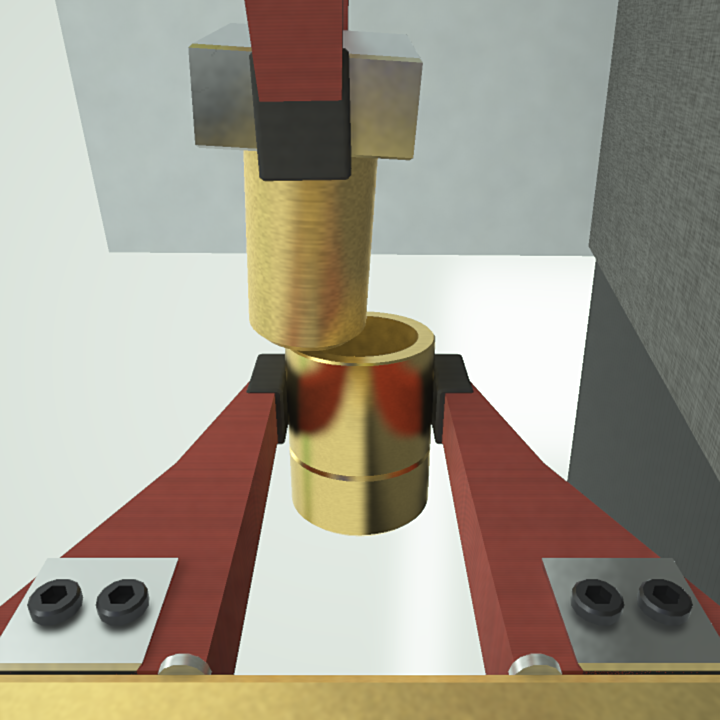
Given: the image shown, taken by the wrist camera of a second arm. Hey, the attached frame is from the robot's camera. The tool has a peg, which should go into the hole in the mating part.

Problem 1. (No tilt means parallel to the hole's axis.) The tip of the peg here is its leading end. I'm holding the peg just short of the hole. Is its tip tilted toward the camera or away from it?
Away from the camera.
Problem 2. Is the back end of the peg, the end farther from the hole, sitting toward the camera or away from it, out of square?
Toward the camera
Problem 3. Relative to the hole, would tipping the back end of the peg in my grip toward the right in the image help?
No
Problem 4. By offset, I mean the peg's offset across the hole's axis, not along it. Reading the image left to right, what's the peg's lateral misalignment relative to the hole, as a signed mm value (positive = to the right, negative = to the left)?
-10.6 mm
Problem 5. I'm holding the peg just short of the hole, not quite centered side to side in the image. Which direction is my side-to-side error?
Leftward.
